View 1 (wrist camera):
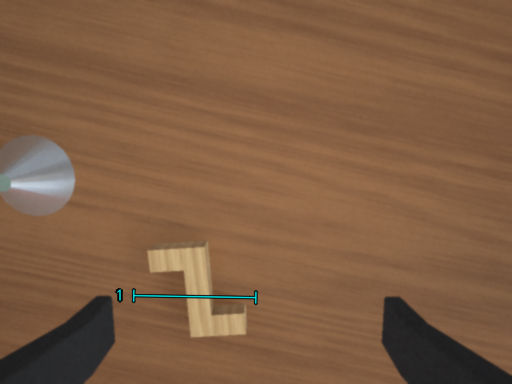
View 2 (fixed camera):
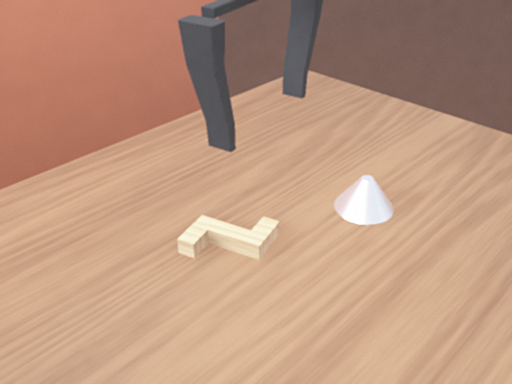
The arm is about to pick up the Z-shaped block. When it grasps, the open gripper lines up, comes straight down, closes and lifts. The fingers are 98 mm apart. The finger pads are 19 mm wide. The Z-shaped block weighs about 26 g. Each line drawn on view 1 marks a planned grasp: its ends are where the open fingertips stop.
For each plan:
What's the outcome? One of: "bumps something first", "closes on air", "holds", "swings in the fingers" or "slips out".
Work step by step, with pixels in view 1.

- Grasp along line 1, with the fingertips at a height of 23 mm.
Open fingertips: (133, 295) and (255, 297)
Way in: clear.
Between the pads: nothing. They close 5 mm short of it.
Answer: closes on air
